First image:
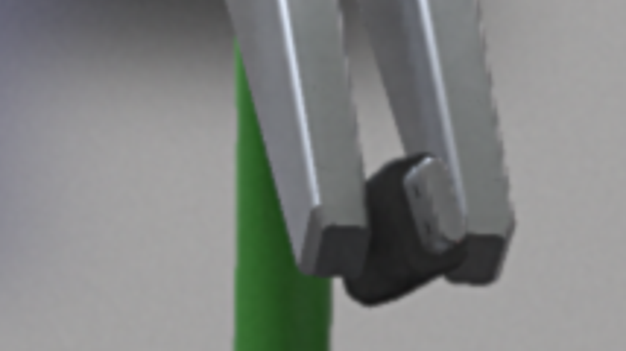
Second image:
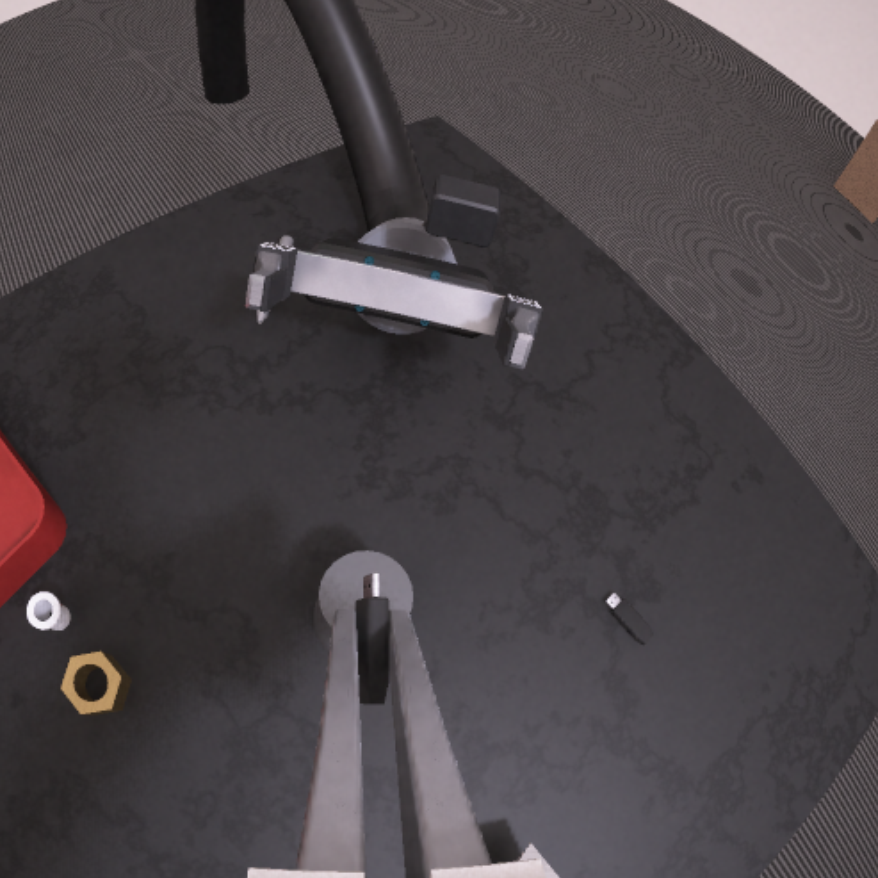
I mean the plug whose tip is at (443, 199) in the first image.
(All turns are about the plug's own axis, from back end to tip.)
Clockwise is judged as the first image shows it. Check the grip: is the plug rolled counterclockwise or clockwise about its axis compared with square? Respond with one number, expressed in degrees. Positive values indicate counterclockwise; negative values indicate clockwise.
19

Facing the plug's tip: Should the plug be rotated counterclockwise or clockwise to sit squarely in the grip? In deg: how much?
Clockwise, 19 degrees

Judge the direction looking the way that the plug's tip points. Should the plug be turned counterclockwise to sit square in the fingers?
Yes

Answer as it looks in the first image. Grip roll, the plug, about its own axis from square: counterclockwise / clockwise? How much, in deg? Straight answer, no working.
Counterclockwise, 19 degrees
